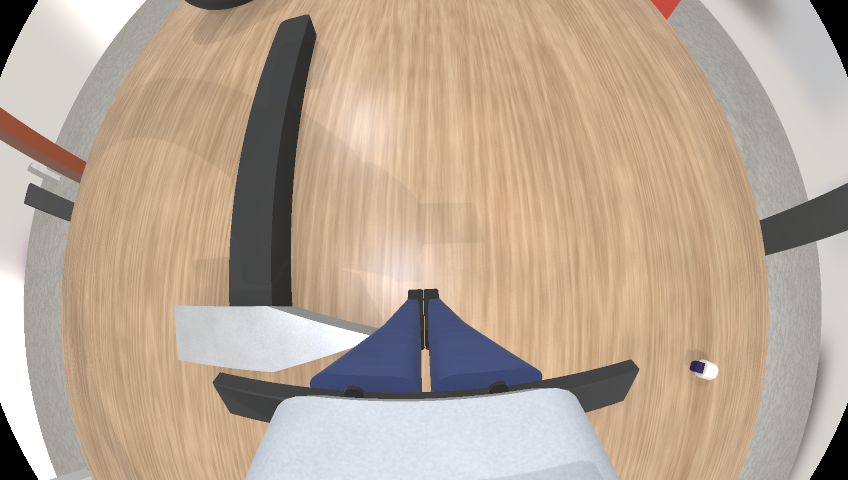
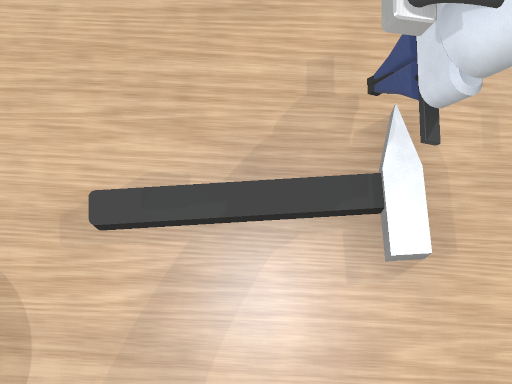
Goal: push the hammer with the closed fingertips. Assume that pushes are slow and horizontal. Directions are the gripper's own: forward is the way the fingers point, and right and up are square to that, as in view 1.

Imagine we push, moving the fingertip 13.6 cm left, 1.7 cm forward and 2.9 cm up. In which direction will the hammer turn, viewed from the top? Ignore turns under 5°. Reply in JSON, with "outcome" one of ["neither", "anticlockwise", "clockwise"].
{"outcome": "anticlockwise"}

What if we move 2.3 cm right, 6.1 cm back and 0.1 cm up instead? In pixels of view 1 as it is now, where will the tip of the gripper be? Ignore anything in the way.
[509, 393]

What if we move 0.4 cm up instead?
[423, 291]

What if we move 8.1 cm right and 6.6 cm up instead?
[598, 153]

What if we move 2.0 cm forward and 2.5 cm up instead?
[421, 233]

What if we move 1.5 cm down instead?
[424, 325]

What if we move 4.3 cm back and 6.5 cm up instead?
[418, 147]
